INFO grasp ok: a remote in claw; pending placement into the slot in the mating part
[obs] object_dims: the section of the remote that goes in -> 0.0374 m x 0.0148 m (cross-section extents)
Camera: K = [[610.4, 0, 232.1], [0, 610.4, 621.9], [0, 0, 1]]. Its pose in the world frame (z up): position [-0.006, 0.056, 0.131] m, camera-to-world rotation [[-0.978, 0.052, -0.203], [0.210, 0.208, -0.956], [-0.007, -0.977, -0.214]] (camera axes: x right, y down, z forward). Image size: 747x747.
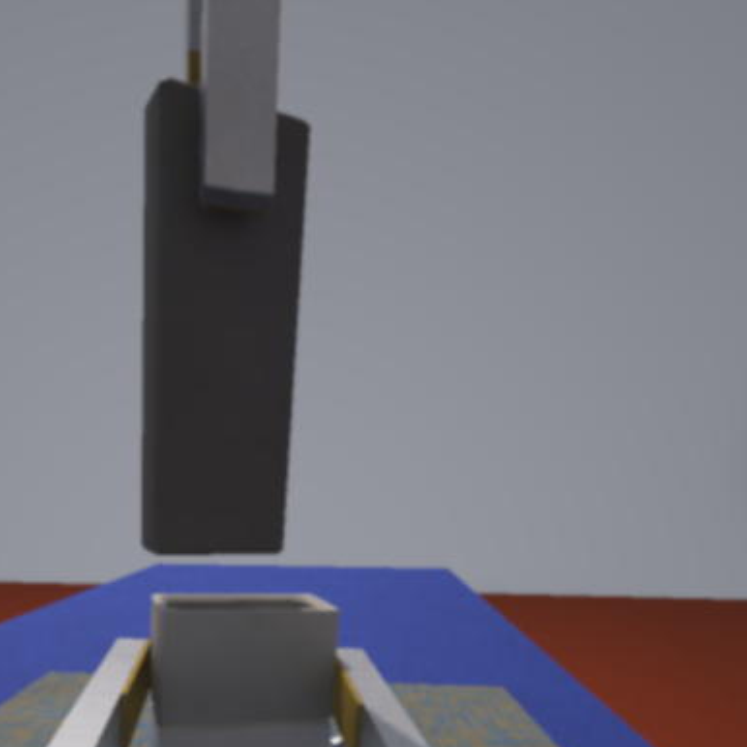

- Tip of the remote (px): (212, 551)
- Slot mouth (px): (242, 601)
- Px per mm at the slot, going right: 3.6
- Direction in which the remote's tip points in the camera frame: [-0.04, 0.97, 0.24]

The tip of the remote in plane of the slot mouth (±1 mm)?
No
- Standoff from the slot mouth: 13 mm
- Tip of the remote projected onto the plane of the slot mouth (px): (211, 600)
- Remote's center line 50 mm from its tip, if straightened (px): (218, 356)

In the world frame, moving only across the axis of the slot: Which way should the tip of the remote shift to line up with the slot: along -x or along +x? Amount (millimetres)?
-x, 8 mm

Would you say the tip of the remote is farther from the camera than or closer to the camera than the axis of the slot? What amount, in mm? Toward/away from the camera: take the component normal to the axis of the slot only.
Hard to tell from this view: probably between 7 mm closer and 6 mm farther. A closer look or another angle would help.

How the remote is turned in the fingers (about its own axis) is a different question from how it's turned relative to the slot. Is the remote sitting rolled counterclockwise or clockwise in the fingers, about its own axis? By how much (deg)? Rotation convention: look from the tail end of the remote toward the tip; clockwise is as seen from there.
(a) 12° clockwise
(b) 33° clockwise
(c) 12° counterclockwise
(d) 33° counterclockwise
c

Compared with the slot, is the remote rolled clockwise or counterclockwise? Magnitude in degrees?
Counterclockwise, 12°

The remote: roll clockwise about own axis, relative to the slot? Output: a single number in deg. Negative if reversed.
-12

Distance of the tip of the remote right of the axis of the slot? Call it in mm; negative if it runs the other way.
-9

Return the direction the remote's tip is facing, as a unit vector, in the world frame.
[0.05, -0.04, -1.00]

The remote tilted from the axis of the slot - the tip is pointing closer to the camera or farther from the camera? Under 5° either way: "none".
none

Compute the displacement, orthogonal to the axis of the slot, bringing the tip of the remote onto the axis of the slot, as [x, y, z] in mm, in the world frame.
[-8.3, 2.4, -0.4]

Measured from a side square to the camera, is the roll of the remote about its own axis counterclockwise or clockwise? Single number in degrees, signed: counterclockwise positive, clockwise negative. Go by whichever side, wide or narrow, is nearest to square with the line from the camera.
23

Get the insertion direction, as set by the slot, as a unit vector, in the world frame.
[0.04, 0.00, -1.00]
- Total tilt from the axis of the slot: 2°
